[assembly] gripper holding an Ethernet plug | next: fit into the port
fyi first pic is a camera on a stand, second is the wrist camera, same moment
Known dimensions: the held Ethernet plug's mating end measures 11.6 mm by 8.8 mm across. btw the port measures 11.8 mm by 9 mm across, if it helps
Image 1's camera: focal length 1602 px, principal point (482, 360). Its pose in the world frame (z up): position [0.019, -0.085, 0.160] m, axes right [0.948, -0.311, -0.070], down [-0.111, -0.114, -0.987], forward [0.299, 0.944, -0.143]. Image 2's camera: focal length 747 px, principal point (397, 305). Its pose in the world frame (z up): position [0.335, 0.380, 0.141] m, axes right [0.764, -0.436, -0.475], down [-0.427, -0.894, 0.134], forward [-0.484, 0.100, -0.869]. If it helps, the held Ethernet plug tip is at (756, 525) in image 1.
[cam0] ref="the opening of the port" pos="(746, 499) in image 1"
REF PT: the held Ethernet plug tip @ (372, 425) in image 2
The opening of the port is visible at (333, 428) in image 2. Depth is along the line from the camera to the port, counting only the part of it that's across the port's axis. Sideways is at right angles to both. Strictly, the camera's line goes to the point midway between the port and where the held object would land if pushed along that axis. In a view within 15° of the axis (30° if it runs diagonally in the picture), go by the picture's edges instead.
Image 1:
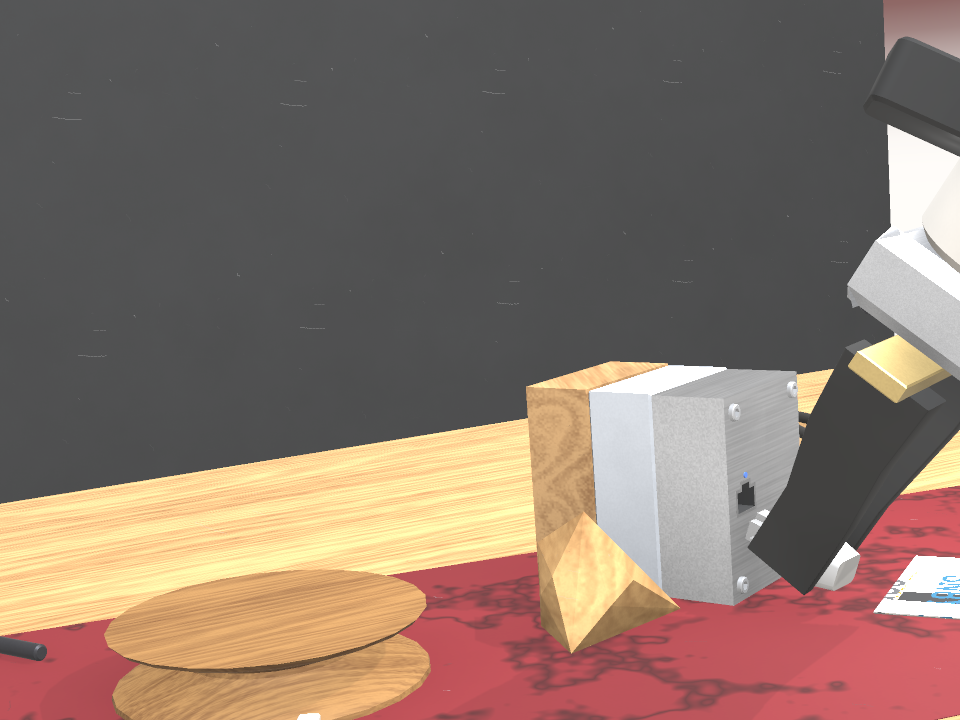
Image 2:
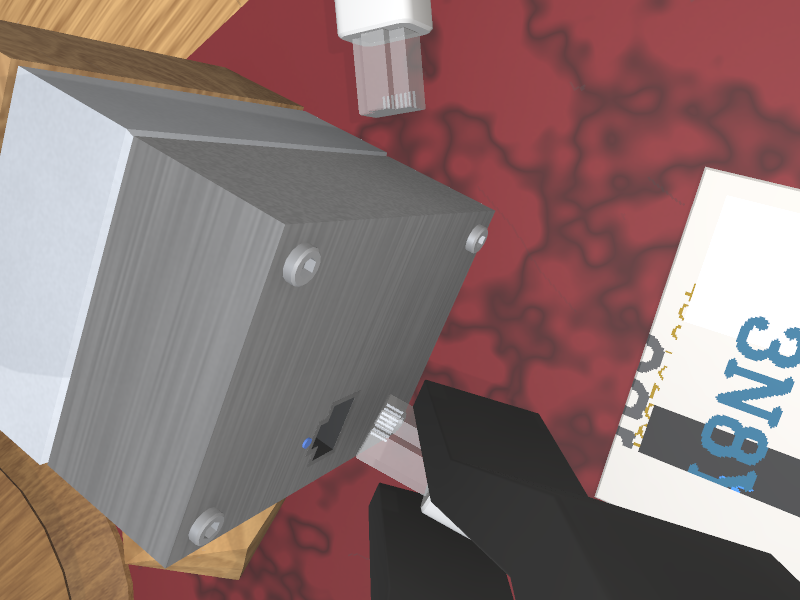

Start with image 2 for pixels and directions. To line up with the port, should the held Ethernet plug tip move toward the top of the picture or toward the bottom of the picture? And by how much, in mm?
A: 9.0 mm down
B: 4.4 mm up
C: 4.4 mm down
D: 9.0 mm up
C
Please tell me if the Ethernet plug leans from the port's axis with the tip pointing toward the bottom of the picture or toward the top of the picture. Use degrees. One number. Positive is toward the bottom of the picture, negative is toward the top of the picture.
+5
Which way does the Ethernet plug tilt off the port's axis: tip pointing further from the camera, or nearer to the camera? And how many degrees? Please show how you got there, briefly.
If it were straight, the Ethernet plug would be seen about 72° from end-on
It's seen about 92° from end-on
Its back end leans 92 - 72 = 20° further from the camera, so its tip points nearer to the camera
Answer: 20 degrees nearer
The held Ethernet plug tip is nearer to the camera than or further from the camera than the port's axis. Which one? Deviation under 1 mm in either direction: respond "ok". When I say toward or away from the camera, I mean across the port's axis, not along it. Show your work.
Image 2: tip at (372, 425), port at (333, 428)
Image 1: tip at (756, 525), port at (746, 499)
Let g be the gap along the axis, d the offset away from image 2's camera, and s the offset downward in image 2
s ≈ -4.4 mm
In image 2 it looks 5.6 mm out along the axis: 0.94 g + 0.35 d + 0.01 s = 5.6
In image 1 it looks 8.0 mm across the axis (down is positive): 0.96 d - 0.27 s = 8.0
Solving: g = 3.4 mm, d = 7.1 mm
Answer: Further
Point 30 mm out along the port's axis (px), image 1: (831, 507)
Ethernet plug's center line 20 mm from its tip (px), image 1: (808, 552)
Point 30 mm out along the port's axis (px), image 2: (474, 527)
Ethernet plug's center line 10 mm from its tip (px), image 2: (419, 451)
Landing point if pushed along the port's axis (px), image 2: (358, 415)
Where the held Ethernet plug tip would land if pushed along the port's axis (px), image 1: (747, 524)
